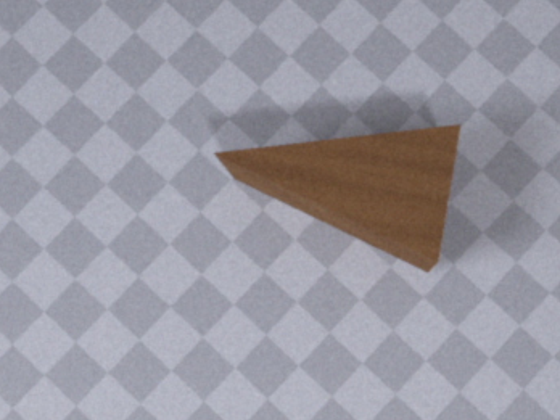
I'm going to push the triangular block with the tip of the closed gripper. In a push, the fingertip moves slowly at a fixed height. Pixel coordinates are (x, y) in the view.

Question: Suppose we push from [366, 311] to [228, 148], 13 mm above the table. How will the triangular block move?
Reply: It slides, and turns clockwise by about 20° (seen from above).
